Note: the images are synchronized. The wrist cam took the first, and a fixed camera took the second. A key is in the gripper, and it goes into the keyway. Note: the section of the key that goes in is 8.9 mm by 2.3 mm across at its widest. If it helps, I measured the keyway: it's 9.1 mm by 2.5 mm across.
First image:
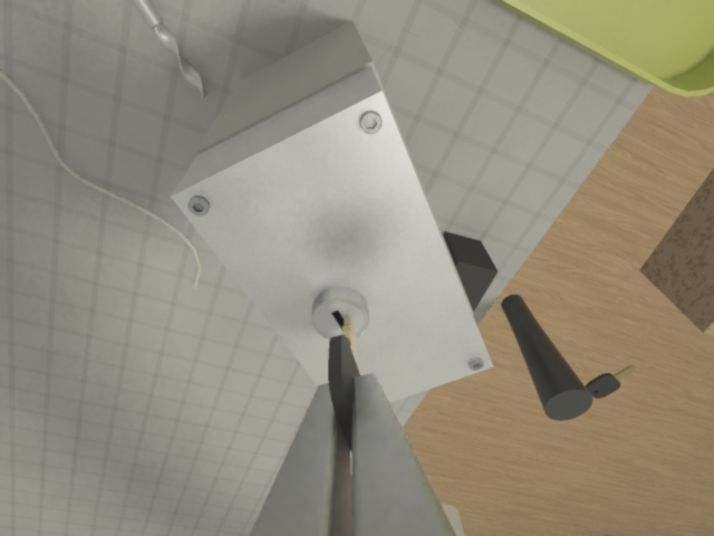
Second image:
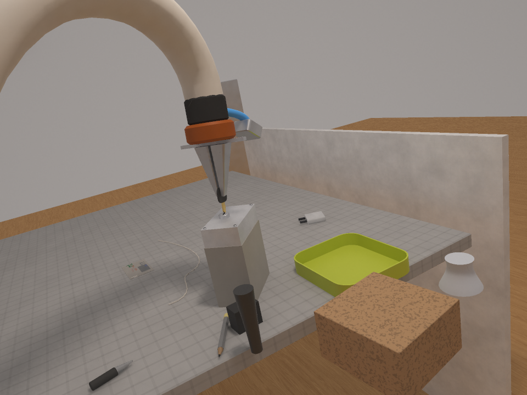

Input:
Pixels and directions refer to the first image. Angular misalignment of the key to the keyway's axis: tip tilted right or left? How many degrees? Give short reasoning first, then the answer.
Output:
Tip at (348, 322)
30 mm back along its center line: (349, 389)
If it were straight, that would be at (354, 397)
The difference has a component of 4.2 px left
At about 3.84 px/mm, that's 4.2 / 3.84 = 1.1 mm
Its tail end leans asin(1.1 / 30) = 2° that way, so its tip points right
So: 2° right

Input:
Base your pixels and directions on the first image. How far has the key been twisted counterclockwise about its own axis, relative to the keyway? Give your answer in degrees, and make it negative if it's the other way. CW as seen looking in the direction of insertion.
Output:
-10

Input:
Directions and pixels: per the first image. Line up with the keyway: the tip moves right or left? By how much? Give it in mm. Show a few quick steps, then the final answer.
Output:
Tip at (348, 322), keyway at (340, 321)
Gap along the axis ≈ 2.2 mm
Pushed straight in, it lands at (348, 318)
Its miss has a component of 7.7 px right
Scale that way ≈ 3.12 px/mm
Offset = 7.7 / 3.12 = 2.5 mm
So: 2.5 mm left

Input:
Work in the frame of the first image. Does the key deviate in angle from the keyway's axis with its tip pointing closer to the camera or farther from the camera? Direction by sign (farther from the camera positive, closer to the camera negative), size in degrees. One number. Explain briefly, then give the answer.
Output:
If it were straight, the key would be seen about 41° from end-on
It's seen about 35° from end-on
Its tail end leans 41 - 35 = 6° closer to the camera, so its tip points farther from the camera
So: +6

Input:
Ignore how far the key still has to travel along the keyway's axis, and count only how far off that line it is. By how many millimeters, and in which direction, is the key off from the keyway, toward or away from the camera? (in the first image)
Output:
1.0 mm toward the camera

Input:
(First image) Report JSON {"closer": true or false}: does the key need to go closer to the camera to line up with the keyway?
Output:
{"closer": false}
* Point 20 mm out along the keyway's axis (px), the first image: (343, 366)
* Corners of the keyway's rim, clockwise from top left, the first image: (330, 312), (338, 309), (350, 329), (343, 331)
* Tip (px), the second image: (225, 212)
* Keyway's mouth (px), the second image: (223, 213)
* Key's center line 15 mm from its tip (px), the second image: (223, 203)
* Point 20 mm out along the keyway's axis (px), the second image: (221, 202)
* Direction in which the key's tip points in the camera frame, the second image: [0.15, 0.97, 0.18]
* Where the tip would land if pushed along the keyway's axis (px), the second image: (225, 213)

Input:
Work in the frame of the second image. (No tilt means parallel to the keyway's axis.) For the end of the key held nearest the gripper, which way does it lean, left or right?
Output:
right
